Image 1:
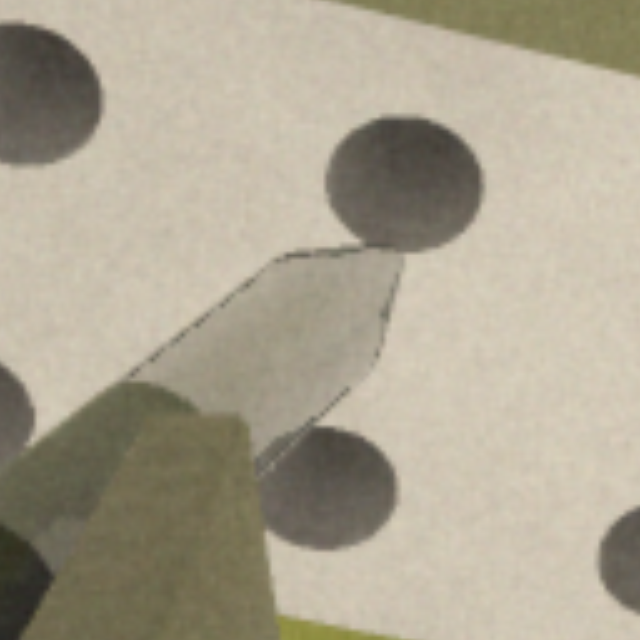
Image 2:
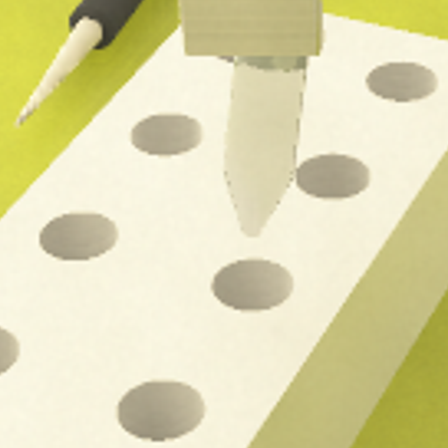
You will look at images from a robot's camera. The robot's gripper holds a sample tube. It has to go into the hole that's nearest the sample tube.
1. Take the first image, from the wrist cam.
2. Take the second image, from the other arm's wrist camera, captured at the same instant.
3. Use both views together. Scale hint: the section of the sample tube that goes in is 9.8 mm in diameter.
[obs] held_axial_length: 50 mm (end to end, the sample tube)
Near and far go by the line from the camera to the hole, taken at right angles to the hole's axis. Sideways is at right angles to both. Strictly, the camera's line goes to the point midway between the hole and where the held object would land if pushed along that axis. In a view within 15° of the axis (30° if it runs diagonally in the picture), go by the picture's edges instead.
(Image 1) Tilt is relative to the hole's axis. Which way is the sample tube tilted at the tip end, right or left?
Right

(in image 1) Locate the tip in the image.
(388,258)

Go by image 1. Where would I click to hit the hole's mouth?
(404,185)

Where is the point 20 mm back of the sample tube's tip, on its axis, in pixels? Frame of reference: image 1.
(206,415)

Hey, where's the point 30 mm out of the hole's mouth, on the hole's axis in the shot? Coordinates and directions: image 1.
(299,452)

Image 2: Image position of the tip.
(250,233)

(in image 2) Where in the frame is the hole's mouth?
(252,284)

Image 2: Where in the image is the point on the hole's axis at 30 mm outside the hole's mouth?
(246,109)

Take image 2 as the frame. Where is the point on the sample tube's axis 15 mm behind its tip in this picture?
(262,130)

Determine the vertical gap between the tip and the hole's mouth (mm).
9.9

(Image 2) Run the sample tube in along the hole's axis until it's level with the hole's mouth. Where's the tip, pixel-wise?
(252,288)

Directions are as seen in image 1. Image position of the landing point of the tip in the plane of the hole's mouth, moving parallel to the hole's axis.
(417,183)
